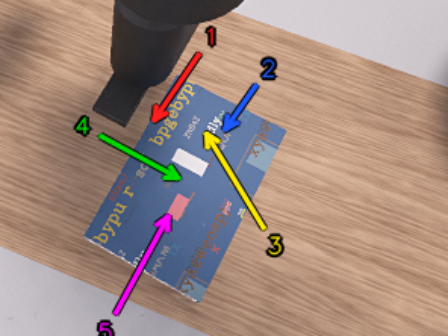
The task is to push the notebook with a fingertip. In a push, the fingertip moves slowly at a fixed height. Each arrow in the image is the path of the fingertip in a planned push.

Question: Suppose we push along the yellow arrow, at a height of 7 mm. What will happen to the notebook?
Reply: It slides, and turns counterclockwise by about 35° (seen from above).

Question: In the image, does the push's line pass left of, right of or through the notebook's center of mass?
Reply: Right of it

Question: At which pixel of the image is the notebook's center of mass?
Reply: [186, 183]

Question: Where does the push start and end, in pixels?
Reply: From [263, 228] to [206, 133]
